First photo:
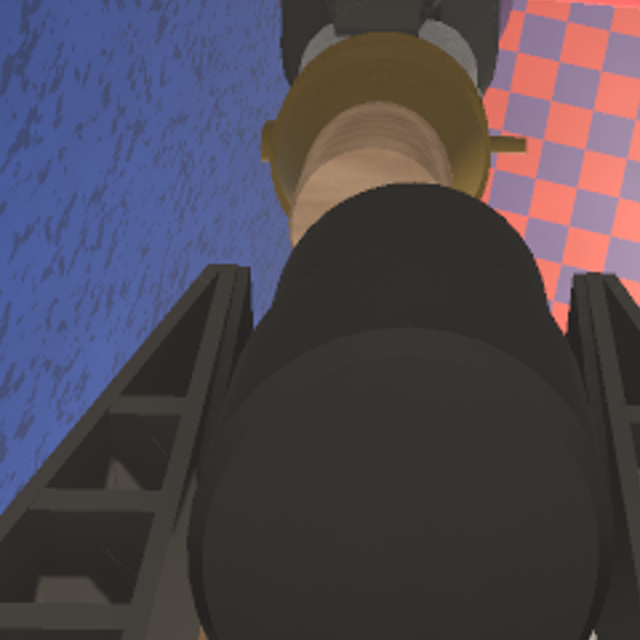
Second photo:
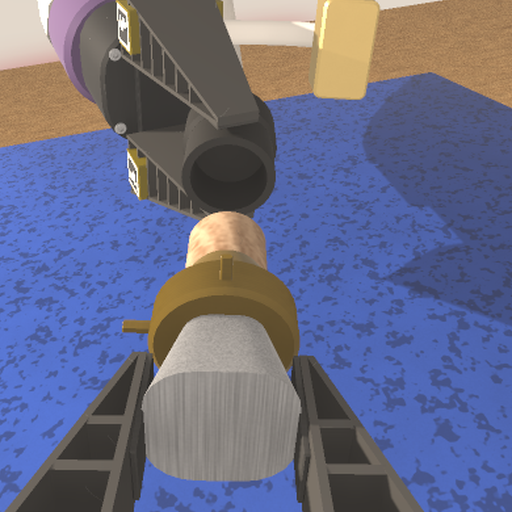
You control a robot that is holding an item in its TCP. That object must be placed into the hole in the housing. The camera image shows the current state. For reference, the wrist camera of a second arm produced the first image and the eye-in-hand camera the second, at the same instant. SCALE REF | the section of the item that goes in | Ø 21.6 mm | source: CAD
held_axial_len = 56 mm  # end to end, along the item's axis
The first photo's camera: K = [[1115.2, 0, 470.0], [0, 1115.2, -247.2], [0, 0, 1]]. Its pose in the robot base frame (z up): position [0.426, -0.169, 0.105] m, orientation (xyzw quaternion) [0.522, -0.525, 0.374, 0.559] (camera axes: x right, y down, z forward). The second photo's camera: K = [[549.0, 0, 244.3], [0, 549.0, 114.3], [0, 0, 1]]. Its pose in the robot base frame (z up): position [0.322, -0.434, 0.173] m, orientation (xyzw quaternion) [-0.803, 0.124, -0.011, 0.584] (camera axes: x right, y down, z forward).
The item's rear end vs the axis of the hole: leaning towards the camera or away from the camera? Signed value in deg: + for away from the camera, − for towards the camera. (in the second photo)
0.0
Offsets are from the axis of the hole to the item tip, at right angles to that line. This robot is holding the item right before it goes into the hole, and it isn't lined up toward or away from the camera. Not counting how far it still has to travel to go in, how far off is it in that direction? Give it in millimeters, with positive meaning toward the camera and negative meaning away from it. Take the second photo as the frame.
-5.6 mm
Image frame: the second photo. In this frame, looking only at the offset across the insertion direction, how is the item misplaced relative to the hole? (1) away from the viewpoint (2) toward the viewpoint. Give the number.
1
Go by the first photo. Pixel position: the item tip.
(371, 227)
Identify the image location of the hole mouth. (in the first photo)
(410, 321)
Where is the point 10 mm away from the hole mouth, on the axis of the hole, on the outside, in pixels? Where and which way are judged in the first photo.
(412, 279)
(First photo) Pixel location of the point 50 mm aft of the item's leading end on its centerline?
(386, 111)
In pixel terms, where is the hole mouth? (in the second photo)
(228, 178)
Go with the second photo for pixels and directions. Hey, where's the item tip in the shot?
(227, 241)
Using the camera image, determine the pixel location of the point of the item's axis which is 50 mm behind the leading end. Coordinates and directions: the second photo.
(222, 400)
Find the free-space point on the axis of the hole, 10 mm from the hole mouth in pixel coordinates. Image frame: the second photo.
(228, 196)
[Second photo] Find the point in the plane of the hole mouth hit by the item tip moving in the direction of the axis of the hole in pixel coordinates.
(229, 193)
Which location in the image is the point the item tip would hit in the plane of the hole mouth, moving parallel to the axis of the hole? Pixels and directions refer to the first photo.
(358, 318)
